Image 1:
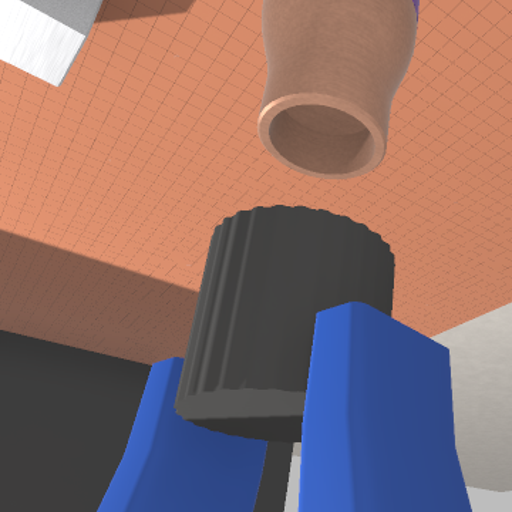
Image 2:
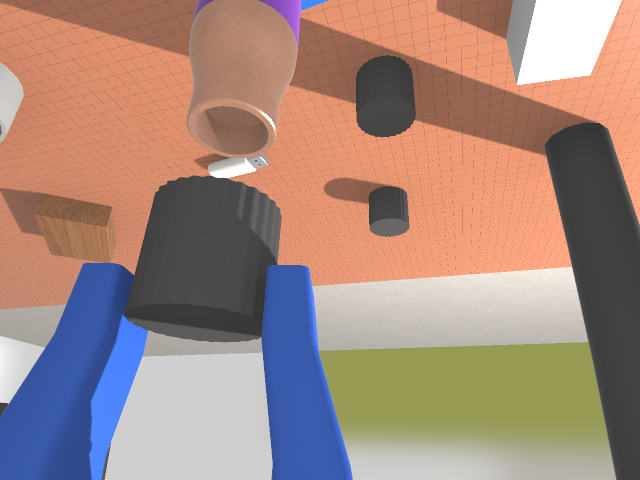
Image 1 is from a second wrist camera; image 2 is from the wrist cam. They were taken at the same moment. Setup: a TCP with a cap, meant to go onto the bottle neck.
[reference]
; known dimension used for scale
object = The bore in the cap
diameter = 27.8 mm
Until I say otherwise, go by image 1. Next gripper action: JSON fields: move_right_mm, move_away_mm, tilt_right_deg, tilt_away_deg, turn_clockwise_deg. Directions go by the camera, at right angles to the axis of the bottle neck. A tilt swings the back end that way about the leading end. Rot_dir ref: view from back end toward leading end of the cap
{"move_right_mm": -0.2, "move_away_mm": 0.0, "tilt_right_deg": -1, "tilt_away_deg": 0, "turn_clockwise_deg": 0}
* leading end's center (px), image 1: (305, 256)
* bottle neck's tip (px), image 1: (322, 142)
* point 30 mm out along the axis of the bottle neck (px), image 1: (302, 268)
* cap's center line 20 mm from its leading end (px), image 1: (291, 355)
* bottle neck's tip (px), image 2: (232, 132)
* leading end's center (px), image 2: (219, 211)
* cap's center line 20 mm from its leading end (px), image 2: (207, 280)
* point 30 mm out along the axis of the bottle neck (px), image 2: (218, 220)
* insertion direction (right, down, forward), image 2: [0.03, -0.90, 0.44]
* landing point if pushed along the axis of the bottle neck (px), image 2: (231, 131)
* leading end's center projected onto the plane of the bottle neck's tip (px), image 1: (323, 142)
